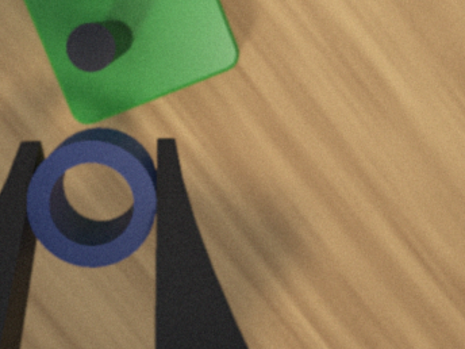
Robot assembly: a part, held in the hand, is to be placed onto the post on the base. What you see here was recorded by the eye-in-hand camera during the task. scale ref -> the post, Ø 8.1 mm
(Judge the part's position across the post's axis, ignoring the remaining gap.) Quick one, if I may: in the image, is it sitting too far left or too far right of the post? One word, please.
right

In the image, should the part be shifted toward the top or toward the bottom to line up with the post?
Toward the top
